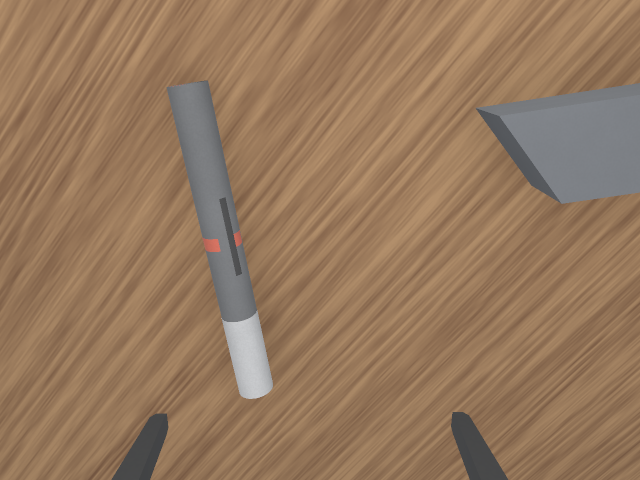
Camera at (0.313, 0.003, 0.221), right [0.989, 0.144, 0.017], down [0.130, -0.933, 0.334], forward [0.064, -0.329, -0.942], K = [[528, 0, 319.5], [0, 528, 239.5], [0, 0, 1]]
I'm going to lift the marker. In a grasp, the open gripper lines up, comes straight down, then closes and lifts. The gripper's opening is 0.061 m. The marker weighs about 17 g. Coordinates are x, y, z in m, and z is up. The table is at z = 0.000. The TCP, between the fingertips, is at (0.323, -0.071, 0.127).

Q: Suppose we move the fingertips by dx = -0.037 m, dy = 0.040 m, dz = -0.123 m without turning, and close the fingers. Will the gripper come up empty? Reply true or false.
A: false
